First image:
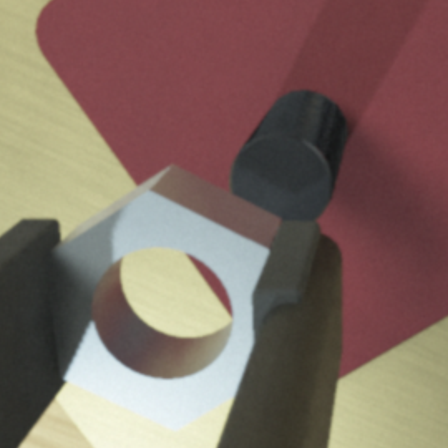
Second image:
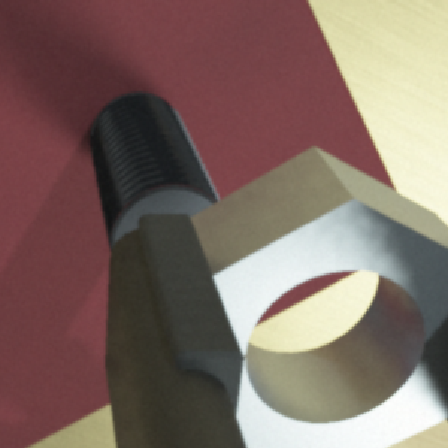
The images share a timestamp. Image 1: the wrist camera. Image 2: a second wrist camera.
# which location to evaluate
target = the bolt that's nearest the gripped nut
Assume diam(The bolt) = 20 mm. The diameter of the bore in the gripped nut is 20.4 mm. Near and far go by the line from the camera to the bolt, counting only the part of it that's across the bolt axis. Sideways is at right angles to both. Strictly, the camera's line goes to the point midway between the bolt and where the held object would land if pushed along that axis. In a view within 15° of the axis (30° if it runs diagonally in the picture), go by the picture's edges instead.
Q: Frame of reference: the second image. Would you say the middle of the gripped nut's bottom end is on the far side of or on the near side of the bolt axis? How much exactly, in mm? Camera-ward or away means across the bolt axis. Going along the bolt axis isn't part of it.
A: Near side, 1.8 mm
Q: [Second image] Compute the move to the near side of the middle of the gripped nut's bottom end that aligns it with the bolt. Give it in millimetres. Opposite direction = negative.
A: -1.8
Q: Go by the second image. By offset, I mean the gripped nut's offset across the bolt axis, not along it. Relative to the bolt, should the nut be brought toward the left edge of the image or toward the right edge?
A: It should be brought toward the left edge.
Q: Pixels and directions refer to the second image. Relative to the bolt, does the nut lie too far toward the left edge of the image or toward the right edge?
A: It lies too far toward the right edge.
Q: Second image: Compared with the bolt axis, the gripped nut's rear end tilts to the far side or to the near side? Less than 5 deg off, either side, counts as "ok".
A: ok
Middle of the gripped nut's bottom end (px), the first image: (185, 277)
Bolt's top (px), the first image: (280, 184)
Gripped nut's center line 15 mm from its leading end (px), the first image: (165, 310)
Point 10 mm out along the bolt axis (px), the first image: (273, 198)
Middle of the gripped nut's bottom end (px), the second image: (298, 284)
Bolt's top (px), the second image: (170, 243)
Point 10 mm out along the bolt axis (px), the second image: (179, 270)
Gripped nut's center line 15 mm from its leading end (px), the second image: (329, 342)
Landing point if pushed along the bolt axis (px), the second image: (250, 196)
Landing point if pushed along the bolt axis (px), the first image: (217, 225)
